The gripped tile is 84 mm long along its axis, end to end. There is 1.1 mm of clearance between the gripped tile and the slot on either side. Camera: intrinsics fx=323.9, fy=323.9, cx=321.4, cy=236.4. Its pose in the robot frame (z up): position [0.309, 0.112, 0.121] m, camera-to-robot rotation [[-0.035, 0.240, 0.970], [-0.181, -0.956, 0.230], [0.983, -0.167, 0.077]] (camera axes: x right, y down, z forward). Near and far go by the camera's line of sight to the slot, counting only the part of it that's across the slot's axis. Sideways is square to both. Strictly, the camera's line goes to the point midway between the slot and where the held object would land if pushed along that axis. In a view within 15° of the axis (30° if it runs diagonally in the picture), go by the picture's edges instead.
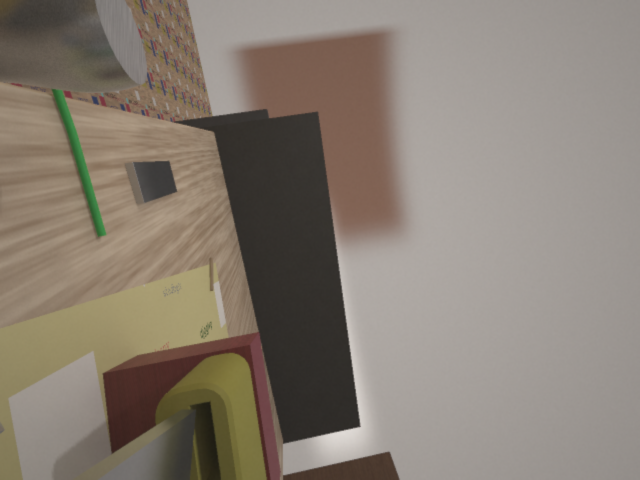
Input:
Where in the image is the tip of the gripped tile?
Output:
x=184, y=452
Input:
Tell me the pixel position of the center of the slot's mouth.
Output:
x=205, y=446
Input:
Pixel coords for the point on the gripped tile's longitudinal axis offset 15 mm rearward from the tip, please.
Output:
x=167, y=469
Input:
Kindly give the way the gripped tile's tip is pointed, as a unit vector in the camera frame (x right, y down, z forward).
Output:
[0.01, 0.24, 0.97]
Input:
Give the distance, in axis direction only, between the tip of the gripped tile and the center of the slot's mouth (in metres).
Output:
0.003
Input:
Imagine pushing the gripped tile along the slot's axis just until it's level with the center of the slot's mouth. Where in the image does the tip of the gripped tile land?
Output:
x=187, y=449
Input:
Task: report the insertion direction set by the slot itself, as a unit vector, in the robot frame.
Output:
[0.99, 0.14, 0.00]
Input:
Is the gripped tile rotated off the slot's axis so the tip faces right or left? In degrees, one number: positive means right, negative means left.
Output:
8
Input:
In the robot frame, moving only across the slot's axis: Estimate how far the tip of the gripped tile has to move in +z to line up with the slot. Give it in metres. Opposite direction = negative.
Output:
0.008
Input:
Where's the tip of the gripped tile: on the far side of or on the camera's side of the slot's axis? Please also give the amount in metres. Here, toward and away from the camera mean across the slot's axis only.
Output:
0.005 m to the far side
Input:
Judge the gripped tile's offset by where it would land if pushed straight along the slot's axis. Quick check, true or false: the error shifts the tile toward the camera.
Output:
False
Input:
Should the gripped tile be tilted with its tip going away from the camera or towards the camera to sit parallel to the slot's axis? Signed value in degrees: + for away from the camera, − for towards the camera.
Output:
-5
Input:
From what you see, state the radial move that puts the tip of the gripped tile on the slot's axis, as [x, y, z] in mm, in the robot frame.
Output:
[0.1, -0.4, 7.6]
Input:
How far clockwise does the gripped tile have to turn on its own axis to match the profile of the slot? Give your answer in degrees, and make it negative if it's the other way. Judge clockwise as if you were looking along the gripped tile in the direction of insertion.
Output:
-10
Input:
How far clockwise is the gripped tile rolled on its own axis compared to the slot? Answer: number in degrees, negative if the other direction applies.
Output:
10
